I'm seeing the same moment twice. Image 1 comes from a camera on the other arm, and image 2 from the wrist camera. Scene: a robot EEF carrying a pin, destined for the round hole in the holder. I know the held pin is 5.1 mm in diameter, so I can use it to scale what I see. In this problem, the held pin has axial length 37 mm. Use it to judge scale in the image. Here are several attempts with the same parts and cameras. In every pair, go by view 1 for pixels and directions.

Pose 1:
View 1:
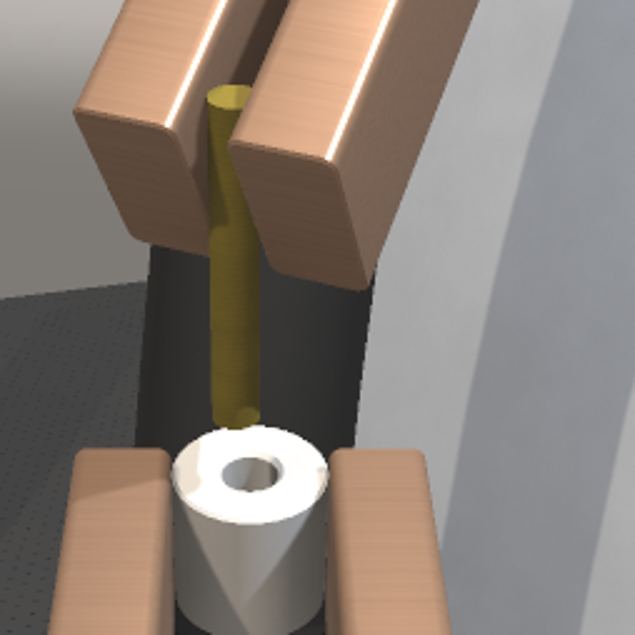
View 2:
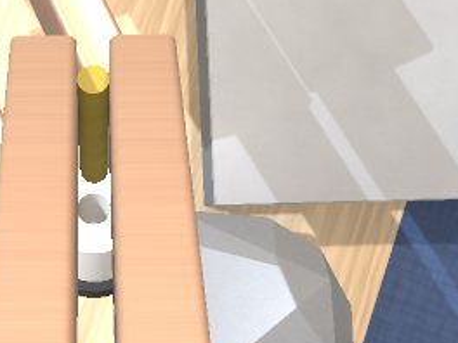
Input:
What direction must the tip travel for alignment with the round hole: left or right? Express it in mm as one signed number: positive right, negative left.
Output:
1.5
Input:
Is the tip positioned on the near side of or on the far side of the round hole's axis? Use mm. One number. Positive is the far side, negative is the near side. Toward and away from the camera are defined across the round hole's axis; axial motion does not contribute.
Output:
-3.1
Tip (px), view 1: (235, 415)
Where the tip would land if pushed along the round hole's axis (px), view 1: (236, 488)
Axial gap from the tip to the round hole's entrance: 9.9 mm

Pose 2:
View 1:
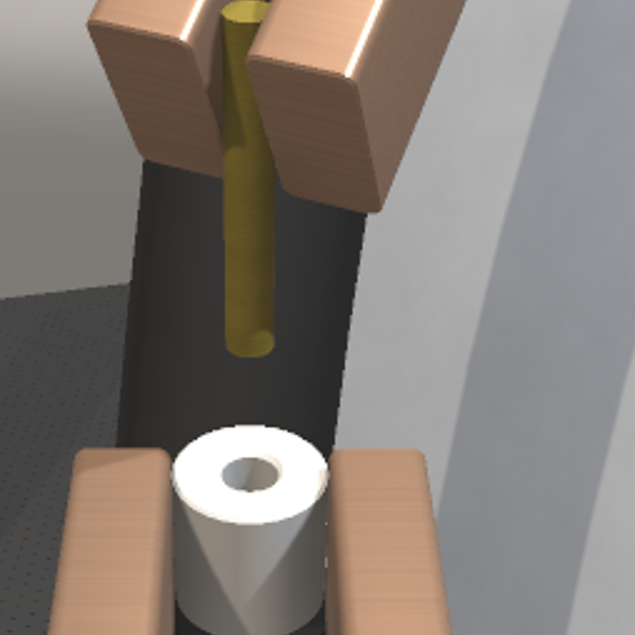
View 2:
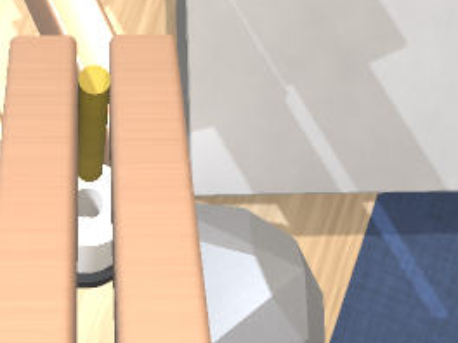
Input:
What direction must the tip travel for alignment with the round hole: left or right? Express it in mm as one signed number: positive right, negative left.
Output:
0.0
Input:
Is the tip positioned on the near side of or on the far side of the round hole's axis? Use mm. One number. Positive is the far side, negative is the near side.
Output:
-0.1
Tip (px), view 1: (249, 344)
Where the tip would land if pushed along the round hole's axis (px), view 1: (249, 470)
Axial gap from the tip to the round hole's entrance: 17.0 mm

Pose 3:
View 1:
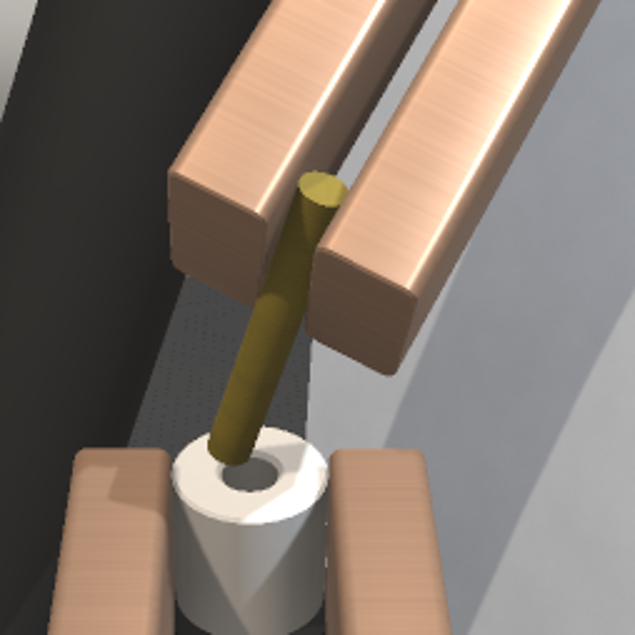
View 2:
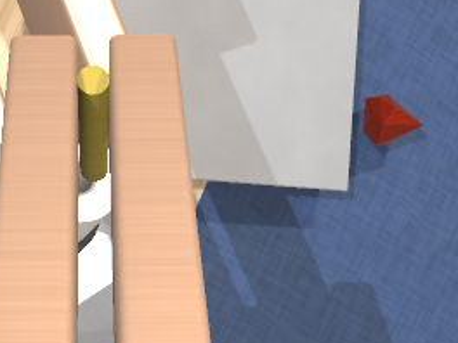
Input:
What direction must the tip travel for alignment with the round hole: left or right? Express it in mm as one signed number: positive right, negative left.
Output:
2.3
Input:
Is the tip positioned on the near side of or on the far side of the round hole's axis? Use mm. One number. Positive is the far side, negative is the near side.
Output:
0.4
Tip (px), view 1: (229, 448)
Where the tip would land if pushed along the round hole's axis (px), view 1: (229, 468)
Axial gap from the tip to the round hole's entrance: 2.8 mm

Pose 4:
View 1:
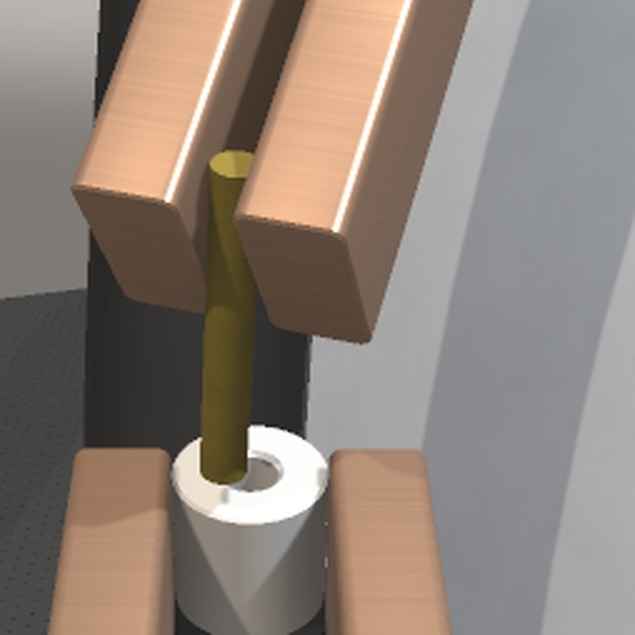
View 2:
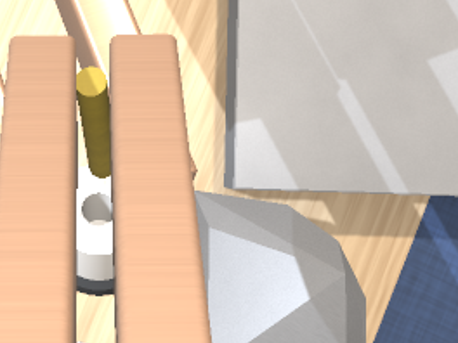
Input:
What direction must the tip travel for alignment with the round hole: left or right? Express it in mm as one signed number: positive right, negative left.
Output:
2.9
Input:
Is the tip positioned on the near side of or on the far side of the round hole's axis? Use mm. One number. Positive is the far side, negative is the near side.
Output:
-5.9
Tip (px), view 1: (223, 469)
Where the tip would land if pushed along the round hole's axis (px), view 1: (223, 504)
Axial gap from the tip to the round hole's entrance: 4.8 mm
